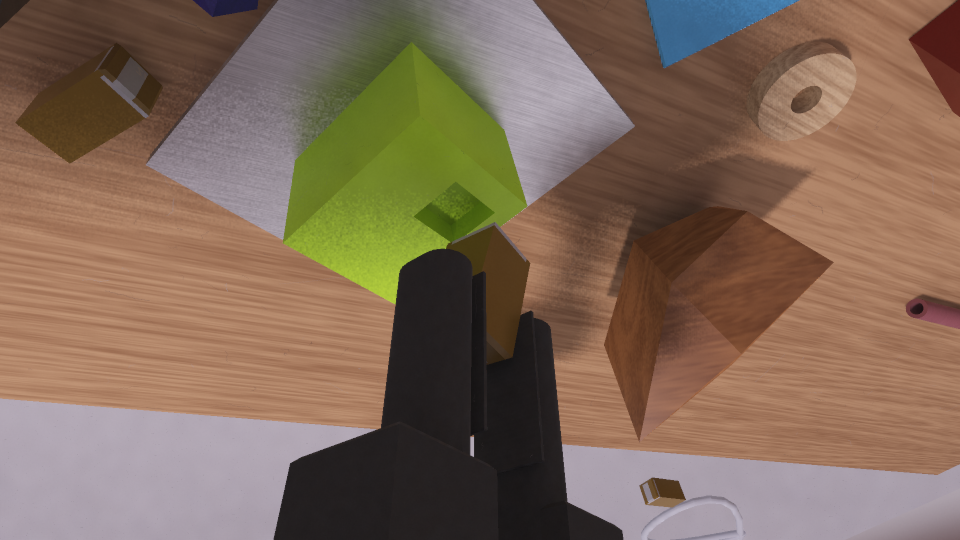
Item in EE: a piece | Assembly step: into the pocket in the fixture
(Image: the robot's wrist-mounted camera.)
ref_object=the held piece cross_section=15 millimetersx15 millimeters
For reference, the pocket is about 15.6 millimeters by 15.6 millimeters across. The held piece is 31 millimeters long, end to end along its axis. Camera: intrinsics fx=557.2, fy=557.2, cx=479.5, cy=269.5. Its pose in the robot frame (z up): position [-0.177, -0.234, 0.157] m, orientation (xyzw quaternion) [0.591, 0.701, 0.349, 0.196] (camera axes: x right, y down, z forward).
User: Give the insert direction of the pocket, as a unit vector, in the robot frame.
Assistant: [0.00, 0.00, -1.00]

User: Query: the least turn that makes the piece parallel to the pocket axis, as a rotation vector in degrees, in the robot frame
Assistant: [-19, -3, 0]

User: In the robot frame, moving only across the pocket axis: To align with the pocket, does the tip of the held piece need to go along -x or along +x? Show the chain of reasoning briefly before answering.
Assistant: Move right ≈ -7.2 mm, along [-0.35, 0.94, 0.00]
Move to the far side ≈ -0.1 mm, along [0.94, 0.35, 0.00]
x: -7.2 × -0.35 + -0.1 × 0.94 = 2.4 mm
Answer: +x

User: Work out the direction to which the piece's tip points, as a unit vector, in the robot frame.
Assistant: [-0.05, 0.32, -0.94]

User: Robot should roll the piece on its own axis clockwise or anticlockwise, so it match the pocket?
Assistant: anticlockwise

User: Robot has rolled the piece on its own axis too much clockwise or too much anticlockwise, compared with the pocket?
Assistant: clockwise

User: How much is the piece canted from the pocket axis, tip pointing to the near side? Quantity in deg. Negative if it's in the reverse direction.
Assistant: -4

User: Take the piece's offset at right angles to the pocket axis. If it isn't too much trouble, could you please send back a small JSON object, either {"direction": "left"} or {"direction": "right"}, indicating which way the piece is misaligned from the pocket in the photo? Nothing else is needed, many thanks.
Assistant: {"direction": "right"}

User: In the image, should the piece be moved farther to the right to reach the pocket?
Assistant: No

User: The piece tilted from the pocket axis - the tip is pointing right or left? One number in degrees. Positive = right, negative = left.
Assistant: 19

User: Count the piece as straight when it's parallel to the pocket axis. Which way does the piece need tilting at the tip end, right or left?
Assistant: Left

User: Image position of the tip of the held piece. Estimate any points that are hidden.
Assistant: (489,250)

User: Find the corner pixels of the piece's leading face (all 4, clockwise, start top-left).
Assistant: (453,242), (495,223), (525,259), (484,275)

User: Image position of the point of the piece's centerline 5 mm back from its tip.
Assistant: (485,264)

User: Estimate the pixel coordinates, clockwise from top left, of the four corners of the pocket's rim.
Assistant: (413,216), (455,181), (495,212), (453,244)

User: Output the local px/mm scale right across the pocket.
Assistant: 3.7

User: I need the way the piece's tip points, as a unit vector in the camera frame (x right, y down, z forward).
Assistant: [0.19, -0.70, 0.69]

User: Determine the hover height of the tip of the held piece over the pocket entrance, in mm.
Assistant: 15.7 mm

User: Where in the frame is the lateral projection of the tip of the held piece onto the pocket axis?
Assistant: (461,255)

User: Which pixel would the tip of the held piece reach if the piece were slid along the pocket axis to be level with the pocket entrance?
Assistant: (480,210)

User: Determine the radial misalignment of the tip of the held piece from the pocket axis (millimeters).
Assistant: 7.2 mm

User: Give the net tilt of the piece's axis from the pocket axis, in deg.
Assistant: 19 deg
